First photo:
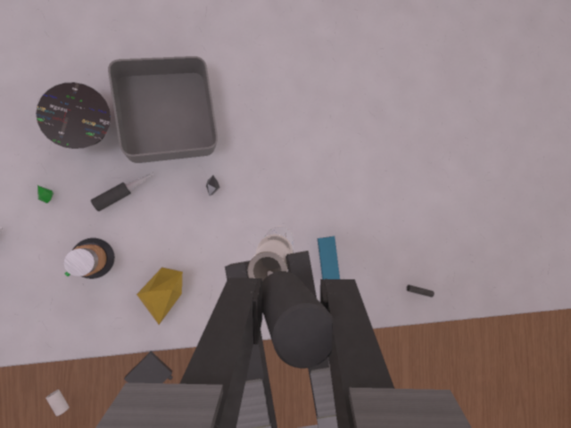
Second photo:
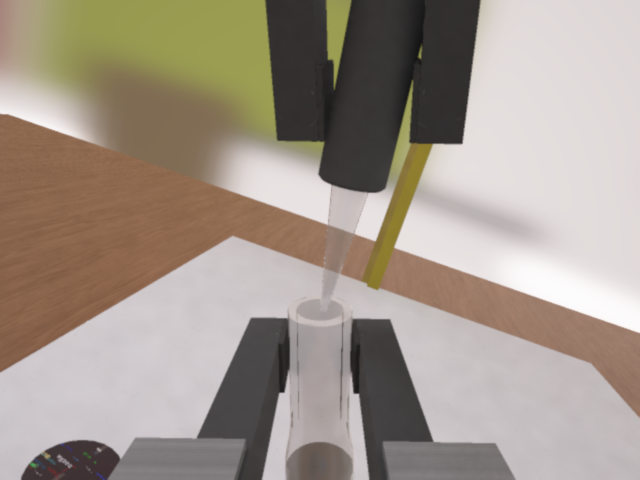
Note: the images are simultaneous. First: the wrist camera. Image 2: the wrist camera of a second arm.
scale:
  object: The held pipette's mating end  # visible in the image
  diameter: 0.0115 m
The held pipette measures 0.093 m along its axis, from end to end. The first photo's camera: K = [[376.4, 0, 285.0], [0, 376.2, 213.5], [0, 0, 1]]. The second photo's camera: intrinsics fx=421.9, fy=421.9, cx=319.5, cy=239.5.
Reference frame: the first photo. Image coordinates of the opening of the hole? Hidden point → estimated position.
[267, 270]
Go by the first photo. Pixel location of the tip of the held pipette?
[269, 273]
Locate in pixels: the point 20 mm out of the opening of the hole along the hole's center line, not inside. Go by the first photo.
[263, 279]
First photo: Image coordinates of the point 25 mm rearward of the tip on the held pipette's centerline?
[275, 283]
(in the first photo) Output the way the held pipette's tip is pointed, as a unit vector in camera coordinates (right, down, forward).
[-0.16, -0.05, 0.99]
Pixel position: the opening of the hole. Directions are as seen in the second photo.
[320, 309]
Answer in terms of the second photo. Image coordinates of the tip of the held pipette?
[323, 310]
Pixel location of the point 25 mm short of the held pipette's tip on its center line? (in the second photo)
[338, 239]
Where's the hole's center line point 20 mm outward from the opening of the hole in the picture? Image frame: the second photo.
[320, 251]
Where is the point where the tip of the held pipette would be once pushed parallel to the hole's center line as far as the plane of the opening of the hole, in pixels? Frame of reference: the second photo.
[323, 311]
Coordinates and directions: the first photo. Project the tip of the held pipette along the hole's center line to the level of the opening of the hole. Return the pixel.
[269, 273]
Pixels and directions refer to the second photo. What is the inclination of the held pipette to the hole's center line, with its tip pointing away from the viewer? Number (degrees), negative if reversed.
2
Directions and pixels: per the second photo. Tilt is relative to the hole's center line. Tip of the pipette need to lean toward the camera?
Yes
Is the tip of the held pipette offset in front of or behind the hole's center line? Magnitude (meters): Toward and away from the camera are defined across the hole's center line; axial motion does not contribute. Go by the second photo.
0.0014 m in front
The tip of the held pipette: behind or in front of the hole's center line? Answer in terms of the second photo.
In front
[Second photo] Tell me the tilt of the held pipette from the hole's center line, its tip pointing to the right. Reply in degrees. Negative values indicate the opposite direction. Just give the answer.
-11
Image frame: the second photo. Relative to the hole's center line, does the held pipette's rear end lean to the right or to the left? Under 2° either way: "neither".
Right
